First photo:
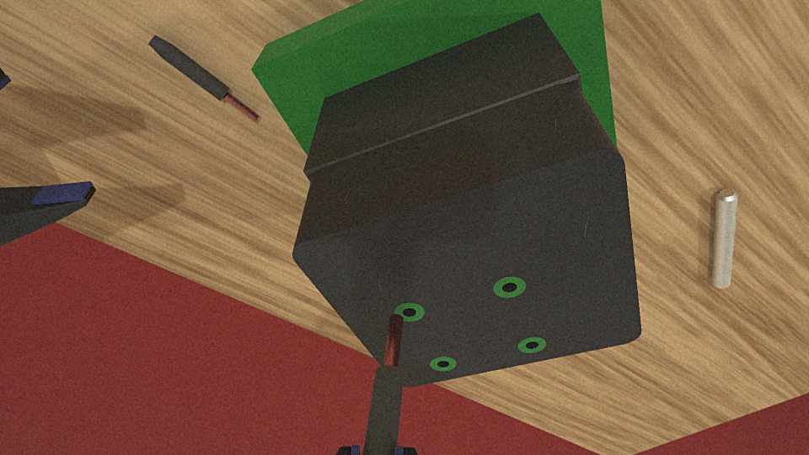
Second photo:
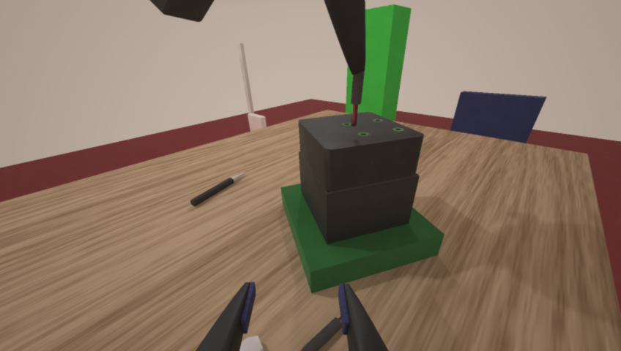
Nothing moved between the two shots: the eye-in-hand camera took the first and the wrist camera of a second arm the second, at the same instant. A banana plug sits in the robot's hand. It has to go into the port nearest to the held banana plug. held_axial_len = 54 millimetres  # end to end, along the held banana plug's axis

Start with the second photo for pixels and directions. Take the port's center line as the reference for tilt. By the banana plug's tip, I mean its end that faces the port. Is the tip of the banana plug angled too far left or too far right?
Too far left
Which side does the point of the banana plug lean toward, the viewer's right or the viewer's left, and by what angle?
The viewer's left, 2.2°
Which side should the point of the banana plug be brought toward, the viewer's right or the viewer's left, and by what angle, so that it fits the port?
The viewer's right, 2.2°
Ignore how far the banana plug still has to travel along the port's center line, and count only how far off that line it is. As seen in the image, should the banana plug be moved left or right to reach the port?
Right
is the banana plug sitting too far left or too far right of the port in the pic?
too far left
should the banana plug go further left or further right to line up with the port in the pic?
further right
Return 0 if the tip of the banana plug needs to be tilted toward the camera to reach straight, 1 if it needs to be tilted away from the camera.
0
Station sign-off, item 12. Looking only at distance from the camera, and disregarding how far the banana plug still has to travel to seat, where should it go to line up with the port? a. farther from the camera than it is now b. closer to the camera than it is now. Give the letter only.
a
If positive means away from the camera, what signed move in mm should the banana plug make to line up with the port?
+4.7 mm
